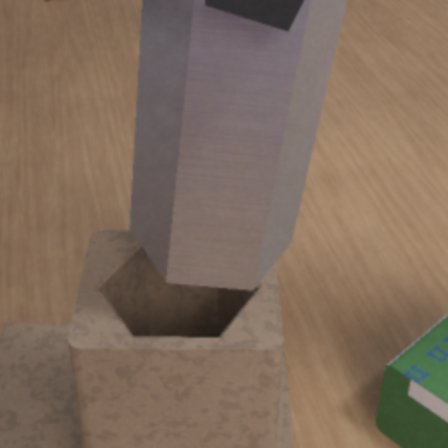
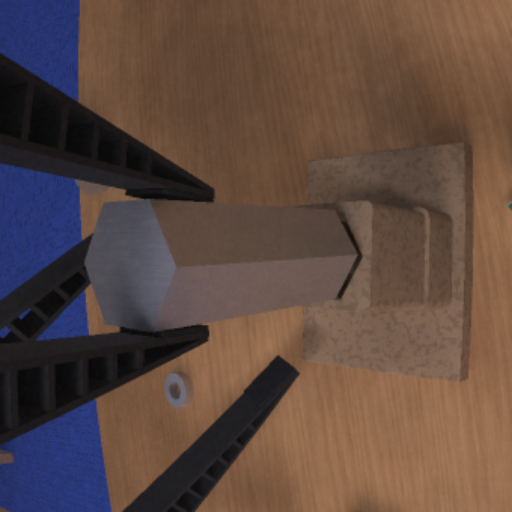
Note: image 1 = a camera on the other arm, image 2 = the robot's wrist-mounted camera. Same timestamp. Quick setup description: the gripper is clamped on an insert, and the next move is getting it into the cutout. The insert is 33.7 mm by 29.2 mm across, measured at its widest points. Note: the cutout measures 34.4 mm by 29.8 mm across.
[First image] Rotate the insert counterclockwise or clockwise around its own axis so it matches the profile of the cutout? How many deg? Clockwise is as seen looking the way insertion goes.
0°

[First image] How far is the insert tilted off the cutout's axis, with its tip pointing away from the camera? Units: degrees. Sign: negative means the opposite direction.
+4

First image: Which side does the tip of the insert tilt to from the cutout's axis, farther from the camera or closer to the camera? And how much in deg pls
4° farther

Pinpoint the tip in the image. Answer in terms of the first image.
(210, 235)

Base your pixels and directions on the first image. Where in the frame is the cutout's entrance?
(178, 284)

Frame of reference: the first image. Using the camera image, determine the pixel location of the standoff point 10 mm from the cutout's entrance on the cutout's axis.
(177, 248)

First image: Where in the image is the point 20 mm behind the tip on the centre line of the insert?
(221, 158)

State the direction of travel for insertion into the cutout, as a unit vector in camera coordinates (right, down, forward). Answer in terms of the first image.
[0.03, 0.83, 0.56]

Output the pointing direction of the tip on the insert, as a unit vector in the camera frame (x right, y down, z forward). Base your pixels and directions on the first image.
[-0.08, 0.78, 0.62]

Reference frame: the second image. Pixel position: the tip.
(313, 254)

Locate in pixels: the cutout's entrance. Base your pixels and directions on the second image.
(321, 255)

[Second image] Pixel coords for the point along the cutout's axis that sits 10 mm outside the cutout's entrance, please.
(304, 254)

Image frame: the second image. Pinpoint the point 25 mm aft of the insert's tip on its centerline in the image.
(269, 256)

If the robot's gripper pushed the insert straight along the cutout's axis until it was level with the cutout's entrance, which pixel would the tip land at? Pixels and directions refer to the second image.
(337, 255)

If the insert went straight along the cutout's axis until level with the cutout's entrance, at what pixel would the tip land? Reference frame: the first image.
(210, 284)

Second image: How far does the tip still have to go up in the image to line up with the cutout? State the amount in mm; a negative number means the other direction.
-0.4
